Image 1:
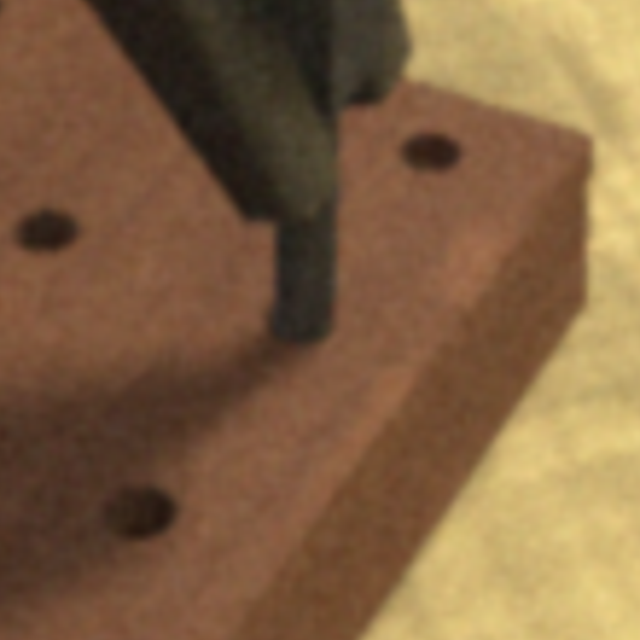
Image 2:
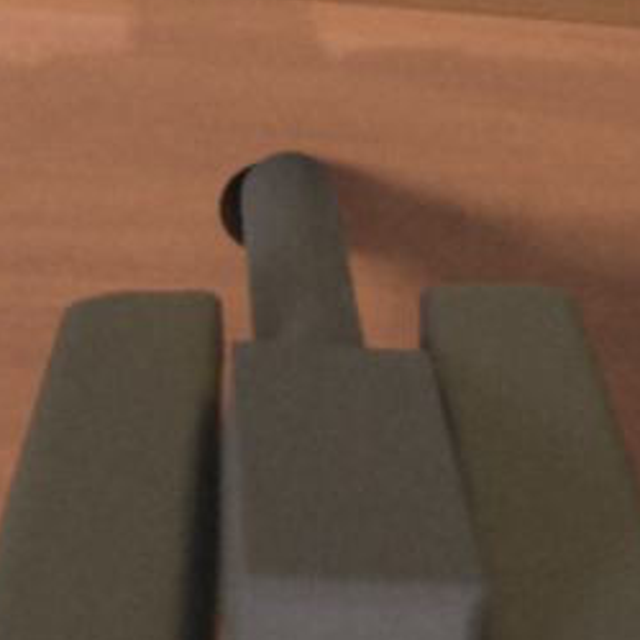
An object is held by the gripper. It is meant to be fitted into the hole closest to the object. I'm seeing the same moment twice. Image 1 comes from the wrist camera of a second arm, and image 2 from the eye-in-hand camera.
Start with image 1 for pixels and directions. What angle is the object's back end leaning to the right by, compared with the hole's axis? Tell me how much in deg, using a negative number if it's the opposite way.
4
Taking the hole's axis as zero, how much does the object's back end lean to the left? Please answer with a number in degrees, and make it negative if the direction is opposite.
-4
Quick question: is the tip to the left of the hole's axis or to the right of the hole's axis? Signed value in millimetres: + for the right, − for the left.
0
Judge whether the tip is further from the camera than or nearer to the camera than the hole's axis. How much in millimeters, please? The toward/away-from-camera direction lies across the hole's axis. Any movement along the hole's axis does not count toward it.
nearer, 1 mm
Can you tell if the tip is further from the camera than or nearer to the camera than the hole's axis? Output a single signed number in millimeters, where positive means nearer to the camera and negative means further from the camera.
1
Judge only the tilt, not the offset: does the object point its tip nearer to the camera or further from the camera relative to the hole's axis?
further
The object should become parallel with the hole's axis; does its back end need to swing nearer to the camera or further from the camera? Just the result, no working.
further
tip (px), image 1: (304, 322)
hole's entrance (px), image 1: (297, 317)
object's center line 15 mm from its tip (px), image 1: (306, 158)
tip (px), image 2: (288, 195)
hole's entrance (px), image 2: (273, 208)
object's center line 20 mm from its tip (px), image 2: (316, 402)
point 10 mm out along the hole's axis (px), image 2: (270, 326)
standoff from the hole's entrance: 0 mm
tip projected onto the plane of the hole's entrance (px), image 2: (288, 191)
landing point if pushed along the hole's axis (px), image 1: (305, 327)
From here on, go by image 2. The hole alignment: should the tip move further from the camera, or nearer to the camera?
further
